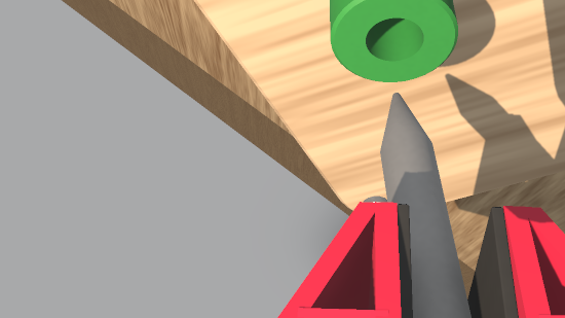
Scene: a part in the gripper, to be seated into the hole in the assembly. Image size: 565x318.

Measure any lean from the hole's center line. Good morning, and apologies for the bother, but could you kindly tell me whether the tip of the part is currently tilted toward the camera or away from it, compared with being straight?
Away
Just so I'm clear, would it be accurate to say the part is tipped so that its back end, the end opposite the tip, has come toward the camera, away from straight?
Yes
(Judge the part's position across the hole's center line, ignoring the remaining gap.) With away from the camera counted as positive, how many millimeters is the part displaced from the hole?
6.8 mm
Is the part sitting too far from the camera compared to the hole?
Yes
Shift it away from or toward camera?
Toward
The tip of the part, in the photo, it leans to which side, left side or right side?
left
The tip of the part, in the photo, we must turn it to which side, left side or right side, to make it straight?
right
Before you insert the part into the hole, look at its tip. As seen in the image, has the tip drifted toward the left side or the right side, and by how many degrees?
The left side, 3 degrees
